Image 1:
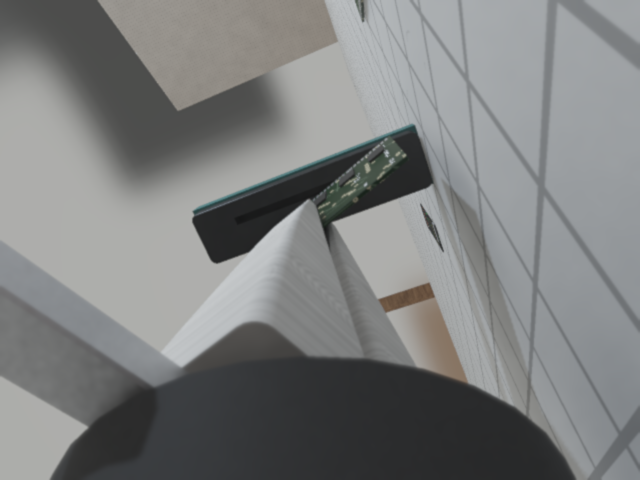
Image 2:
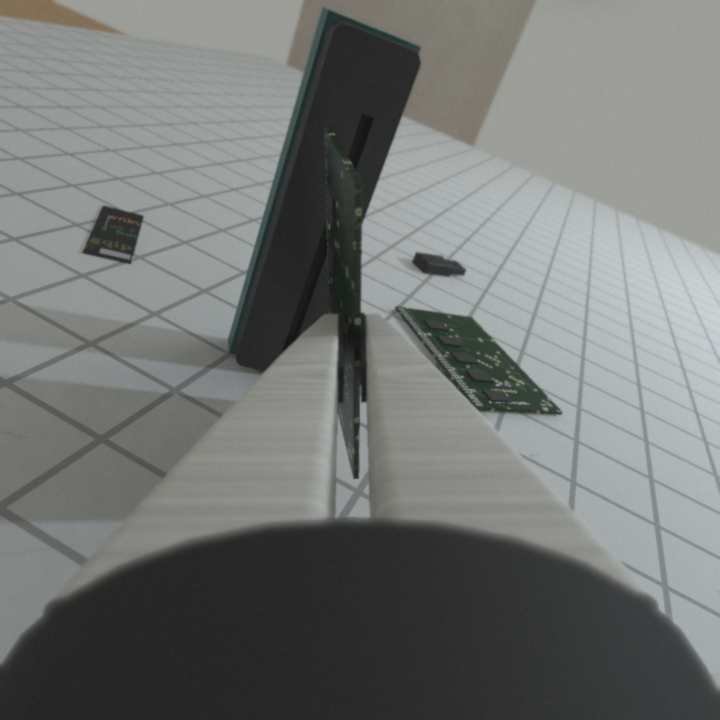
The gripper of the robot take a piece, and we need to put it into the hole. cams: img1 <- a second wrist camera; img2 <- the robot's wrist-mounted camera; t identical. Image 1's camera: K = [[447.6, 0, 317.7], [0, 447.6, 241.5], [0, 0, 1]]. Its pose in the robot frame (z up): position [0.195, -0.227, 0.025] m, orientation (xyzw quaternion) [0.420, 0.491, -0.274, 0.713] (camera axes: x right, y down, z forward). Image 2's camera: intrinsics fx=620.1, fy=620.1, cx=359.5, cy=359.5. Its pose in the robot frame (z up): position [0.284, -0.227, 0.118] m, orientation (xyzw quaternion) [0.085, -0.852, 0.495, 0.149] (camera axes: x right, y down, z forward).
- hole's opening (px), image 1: (316, 191)
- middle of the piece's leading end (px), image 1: (315, 199)
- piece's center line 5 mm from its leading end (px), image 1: (314, 202)
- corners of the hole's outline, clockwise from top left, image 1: (234, 217), (401, 154), (404, 162), (237, 225)
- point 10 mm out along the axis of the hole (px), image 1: (315, 195)
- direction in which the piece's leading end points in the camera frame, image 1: [0.04, -0.34, 0.94]
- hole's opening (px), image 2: (323, 245)
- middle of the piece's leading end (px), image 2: (329, 266)
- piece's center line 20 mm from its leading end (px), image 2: (339, 297)
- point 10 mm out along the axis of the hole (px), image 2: (329, 258)
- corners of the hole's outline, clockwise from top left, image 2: (362, 113), (374, 118), (292, 353), (282, 351)
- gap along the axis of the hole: 0.0157 m
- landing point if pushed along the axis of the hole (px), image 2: (321, 245)
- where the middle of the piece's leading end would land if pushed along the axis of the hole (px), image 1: (317, 192)
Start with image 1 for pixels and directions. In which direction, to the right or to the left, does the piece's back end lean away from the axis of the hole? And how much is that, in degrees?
right, 1°
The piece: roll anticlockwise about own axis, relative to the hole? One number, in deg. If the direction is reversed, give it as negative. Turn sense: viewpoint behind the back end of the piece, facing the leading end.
19
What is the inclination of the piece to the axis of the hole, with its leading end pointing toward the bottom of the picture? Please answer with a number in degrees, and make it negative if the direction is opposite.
-2
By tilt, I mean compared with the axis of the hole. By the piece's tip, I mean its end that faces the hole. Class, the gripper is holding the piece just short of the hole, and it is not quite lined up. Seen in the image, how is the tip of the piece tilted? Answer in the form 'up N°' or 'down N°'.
up 2°
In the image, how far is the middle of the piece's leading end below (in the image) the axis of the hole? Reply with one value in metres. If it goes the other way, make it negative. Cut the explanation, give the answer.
0.0005
